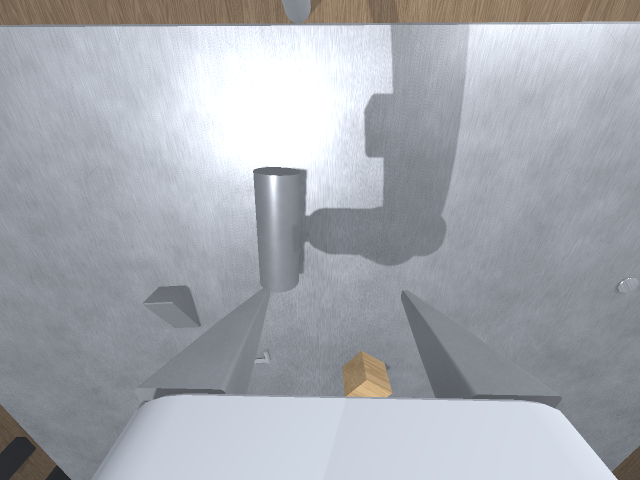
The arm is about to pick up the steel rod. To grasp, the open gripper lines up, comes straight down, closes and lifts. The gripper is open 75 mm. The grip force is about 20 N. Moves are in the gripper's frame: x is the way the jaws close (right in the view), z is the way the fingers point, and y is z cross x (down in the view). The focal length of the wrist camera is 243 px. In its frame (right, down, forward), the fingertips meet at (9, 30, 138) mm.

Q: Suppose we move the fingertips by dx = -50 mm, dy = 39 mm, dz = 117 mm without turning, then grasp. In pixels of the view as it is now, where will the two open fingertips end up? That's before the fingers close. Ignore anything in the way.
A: (246, 251) and (316, 253)

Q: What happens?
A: It swings in the fingers, since they grip too far from its center of mass.
